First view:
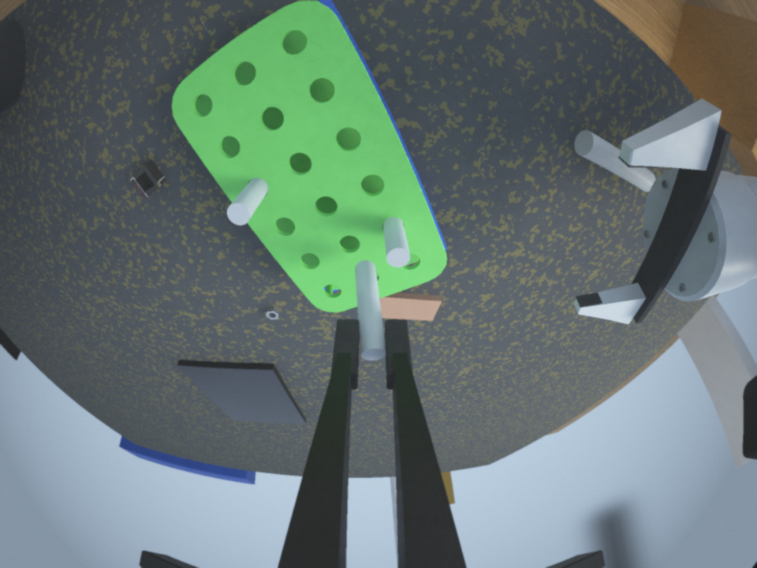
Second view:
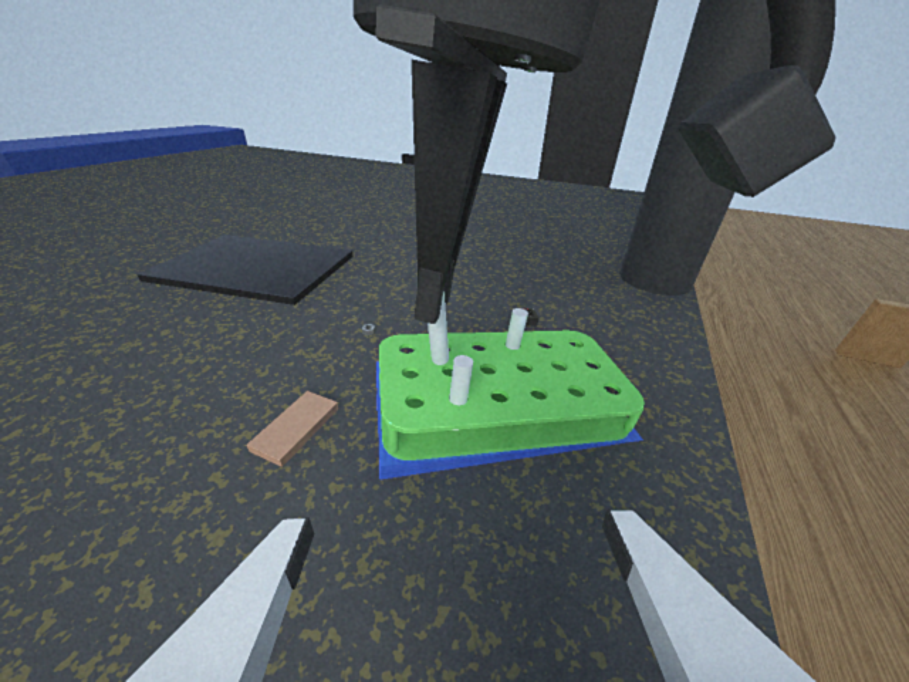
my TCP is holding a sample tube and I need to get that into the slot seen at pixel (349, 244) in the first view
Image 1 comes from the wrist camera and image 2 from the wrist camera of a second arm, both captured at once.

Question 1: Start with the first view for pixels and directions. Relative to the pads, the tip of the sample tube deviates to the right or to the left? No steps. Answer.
left
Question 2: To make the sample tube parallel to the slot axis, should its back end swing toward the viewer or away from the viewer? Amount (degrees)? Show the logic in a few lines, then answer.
If it were straight, the sample tube would be seen about 38° from end-on
It's seen about 46° from end-on
Its back end leans 46 - 38 = 8° away from the viewer, so its tip points toward the viewer
Final answer: toward, 8°
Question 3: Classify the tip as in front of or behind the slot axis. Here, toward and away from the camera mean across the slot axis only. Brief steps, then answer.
The first view: tip at [364, 266], slot at [349, 244]
The second view: tip at [440, 359], slot at [450, 370]
Let g be the gap along the axis, d the offset away from the first view's camera, and s the offset to the right in the first view
s ≈ 7.7 mm
In the first view it looks 10.2 mm out along the axis: 0.55 g + 0.83 d - 0.04 s = 10.2
In the second view it looks 5.3 mm out along the axis: 0.78 g + 0.14 d - 0.61 s = 5.3
Solving: g = 12.0 mm, d = 4.7 mm
Final answer: behind
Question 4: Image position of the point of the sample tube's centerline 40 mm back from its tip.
[372, 340]
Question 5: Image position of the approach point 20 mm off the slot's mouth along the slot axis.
[348, 269]
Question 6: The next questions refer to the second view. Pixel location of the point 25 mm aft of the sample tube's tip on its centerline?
[437, 322]
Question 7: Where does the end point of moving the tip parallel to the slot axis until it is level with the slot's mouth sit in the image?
[438, 376]
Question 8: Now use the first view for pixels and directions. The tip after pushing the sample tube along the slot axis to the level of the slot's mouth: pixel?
[364, 252]
